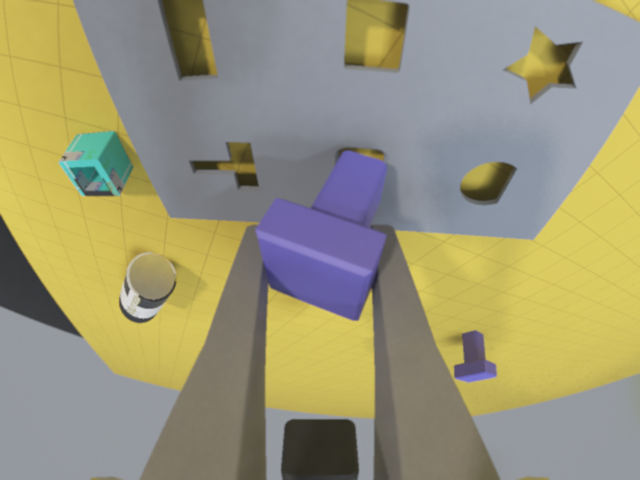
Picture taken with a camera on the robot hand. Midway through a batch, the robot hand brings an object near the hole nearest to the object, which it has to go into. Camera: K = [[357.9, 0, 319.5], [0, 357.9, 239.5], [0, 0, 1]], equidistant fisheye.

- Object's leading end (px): [361, 179]
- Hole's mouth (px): [359, 173]
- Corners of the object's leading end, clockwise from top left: [342, 148], [388, 162], [379, 207], [338, 193]
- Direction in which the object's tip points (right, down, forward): [0.39, -0.76, 0.53]
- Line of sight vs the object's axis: 47°
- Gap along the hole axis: 6 mm
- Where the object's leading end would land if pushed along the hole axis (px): [361, 162]
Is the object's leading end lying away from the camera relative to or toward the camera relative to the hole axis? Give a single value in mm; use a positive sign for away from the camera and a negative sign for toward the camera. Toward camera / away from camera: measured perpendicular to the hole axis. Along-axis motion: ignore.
-4
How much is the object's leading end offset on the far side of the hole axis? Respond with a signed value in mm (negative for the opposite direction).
-4
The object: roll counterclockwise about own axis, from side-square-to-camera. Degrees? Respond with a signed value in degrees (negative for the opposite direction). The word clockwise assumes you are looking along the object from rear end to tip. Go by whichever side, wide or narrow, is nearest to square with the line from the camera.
13
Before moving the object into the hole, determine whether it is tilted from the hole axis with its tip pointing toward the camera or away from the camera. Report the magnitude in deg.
Away, 4°
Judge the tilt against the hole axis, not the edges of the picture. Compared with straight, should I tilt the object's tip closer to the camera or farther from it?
Closer to the camera.
